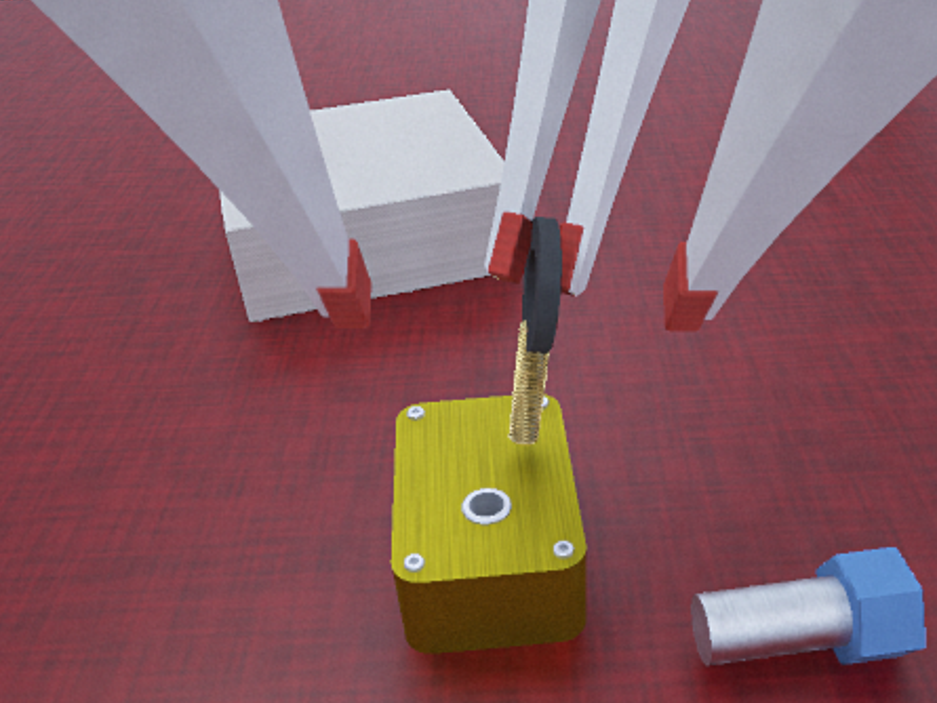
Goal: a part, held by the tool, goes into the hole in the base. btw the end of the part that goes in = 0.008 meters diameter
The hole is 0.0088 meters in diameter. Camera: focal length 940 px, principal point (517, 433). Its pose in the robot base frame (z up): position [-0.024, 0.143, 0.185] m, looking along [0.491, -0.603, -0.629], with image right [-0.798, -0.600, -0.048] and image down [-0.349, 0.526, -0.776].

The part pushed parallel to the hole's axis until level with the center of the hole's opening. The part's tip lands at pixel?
(524, 447)
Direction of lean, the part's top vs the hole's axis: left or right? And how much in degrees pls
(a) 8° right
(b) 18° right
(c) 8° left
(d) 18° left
a
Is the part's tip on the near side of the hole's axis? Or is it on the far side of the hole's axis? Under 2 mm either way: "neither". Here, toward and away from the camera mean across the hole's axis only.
Far side
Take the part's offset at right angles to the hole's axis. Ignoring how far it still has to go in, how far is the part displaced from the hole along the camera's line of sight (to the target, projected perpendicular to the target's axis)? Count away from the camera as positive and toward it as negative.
+20.6 mm
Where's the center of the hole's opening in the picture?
(486, 504)
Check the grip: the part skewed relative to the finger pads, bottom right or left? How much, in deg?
Left, 5°
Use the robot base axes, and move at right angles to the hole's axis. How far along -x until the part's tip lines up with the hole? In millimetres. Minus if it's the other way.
5.2
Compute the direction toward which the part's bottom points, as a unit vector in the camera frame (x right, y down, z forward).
[-0.09, 0.83, 0.55]
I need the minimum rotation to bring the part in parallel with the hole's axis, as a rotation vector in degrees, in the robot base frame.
[-9, 3, 0]
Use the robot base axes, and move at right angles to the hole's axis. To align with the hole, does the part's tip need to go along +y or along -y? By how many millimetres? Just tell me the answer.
+y, 22.5 mm
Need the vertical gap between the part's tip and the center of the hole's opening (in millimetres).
3.4 mm
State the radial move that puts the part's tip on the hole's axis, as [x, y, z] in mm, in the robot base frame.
[-5.2, 22.5, 0.0]
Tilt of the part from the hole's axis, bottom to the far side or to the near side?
Near side
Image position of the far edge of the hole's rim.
(485, 492)
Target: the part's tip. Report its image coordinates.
(523, 437)
